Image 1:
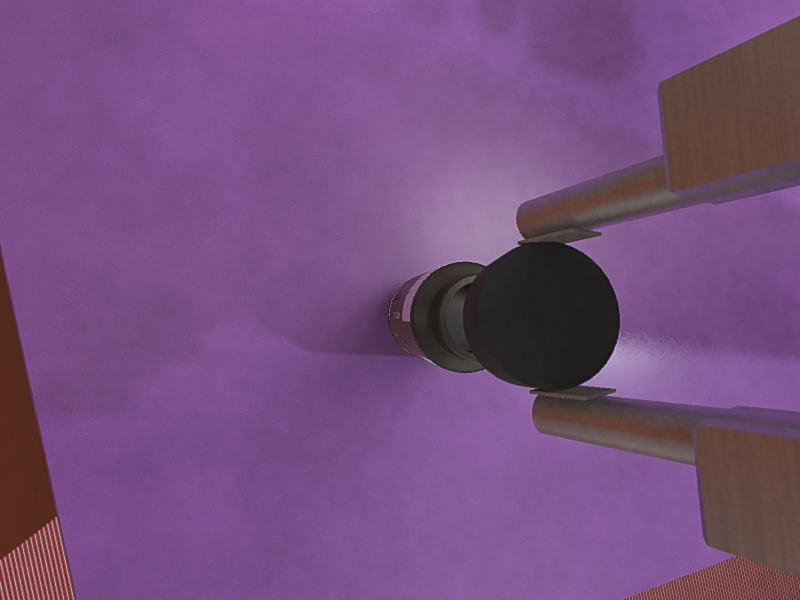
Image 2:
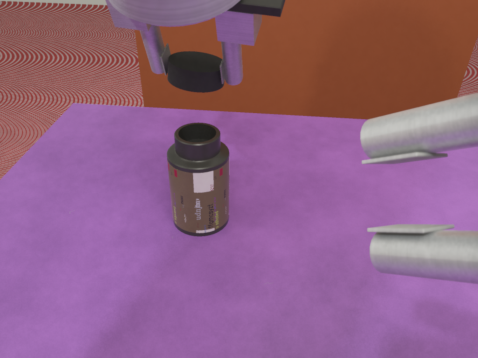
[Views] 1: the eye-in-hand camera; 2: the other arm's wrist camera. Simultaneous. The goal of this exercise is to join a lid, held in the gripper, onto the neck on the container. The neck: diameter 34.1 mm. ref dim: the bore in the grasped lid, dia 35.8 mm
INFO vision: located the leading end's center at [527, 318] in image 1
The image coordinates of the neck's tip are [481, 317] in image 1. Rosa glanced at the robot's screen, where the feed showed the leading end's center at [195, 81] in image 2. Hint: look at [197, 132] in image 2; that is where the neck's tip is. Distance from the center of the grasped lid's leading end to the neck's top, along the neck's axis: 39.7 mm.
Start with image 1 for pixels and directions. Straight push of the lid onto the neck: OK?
Not yet. Swing the lid's tail end 6.2 degrees down in the image and 2.8 degrees away from the camera, pivoting on its leading end. Move the lid 1.4 mm away from the camera. Then push it straight on.
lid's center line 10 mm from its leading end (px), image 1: [543, 315]
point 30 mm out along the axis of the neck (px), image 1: [516, 318]
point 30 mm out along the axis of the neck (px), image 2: [195, 95]
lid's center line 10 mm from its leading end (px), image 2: [197, 66]
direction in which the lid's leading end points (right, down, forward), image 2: [-0.13, 0.82, 0.56]
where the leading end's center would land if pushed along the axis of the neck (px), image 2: [198, 131]
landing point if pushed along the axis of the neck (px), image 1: [477, 317]
